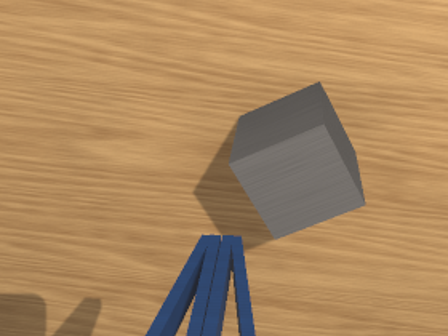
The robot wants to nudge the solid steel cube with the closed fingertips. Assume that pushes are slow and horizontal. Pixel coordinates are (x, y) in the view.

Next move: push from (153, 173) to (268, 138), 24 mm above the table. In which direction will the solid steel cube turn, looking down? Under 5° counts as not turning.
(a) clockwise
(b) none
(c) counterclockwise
a
